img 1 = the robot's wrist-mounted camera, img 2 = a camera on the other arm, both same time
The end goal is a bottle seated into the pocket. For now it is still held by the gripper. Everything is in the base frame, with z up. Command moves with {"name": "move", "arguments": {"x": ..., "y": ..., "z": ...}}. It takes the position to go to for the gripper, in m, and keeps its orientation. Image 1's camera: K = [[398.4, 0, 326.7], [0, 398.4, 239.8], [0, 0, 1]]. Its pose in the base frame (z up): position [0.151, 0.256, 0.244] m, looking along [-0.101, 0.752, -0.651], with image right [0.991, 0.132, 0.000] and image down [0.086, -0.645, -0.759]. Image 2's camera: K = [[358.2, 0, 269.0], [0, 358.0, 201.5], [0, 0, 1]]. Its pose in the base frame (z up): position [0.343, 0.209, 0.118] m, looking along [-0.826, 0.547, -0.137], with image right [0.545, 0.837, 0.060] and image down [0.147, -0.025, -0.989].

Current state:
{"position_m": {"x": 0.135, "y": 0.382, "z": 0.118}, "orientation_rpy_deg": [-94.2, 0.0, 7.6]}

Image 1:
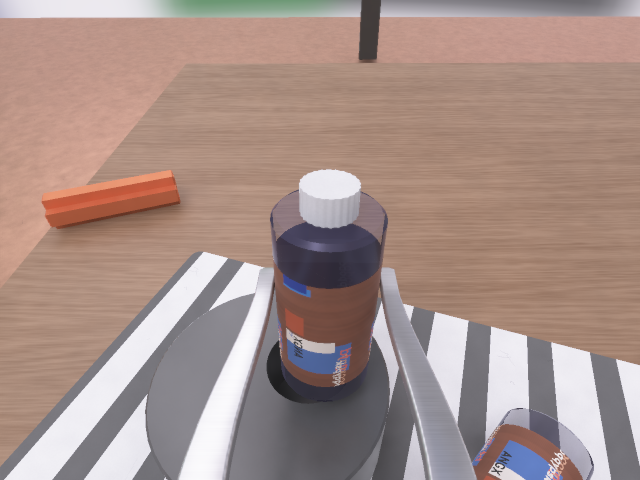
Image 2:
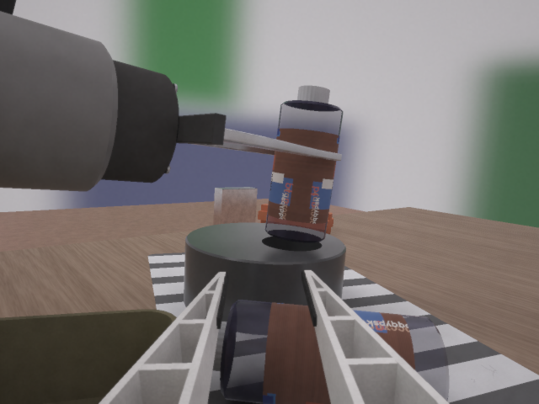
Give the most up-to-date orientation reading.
[-94.2, 0.0, 7.6]
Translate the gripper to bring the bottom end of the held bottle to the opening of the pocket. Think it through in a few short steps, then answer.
Now at {"x": 0.135, "y": 0.382, "z": 0.118}
Move by {"x": -0.009, "y": 0.005, "z": -0.008}
x: 0.135 - 0.009 = 0.126
y: 0.382 + 0.005 = 0.387
z: 0.118 - 0.008 = 0.110
So: {"name": "move", "arguments": {"x": 0.126, "y": 0.387, "z": 0.110}}
